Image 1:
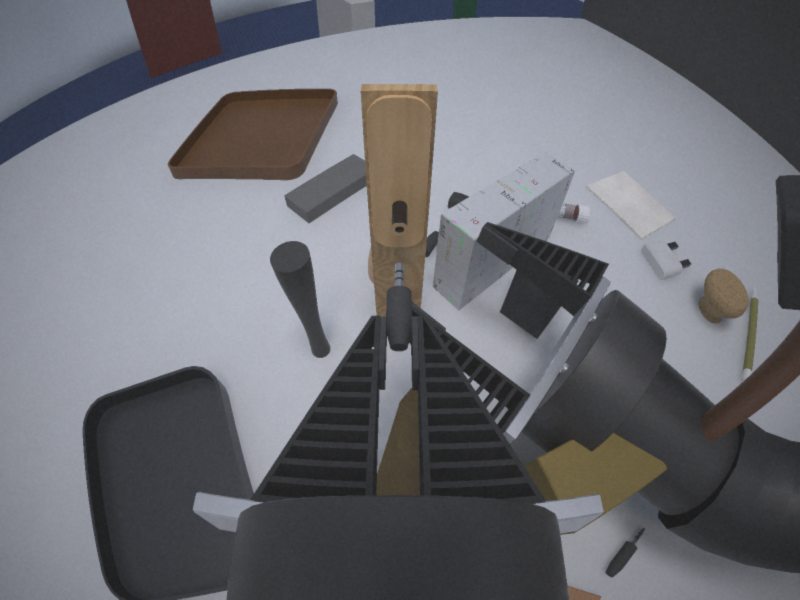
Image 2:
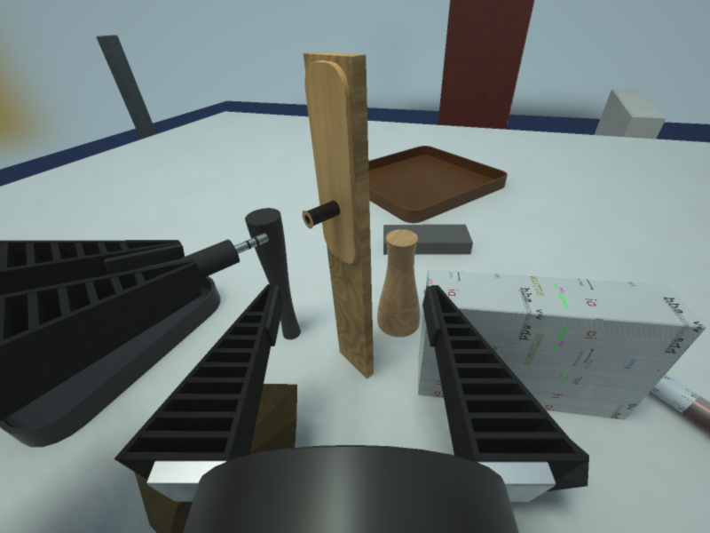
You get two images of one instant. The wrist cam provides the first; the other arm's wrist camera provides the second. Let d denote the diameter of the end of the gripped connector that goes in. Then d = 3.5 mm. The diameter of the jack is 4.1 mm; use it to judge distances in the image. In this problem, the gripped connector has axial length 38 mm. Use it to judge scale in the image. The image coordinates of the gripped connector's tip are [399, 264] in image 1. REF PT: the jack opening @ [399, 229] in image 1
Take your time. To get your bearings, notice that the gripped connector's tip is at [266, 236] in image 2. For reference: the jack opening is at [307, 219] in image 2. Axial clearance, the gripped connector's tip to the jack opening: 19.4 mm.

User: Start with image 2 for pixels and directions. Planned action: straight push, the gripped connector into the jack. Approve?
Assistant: Yes. It's lined up and straight, so slide it straight in.
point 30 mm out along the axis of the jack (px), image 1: [399, 285]
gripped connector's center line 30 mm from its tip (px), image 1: [399, 329]
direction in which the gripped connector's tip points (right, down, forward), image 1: [0.00, -0.82, 0.57]
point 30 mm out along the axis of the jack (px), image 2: [242, 247]
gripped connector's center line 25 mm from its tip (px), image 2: [204, 263]
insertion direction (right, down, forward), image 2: [0.77, -0.42, 0.49]
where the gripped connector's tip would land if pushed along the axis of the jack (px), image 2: [307, 219]
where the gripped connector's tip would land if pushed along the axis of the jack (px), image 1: [399, 229]
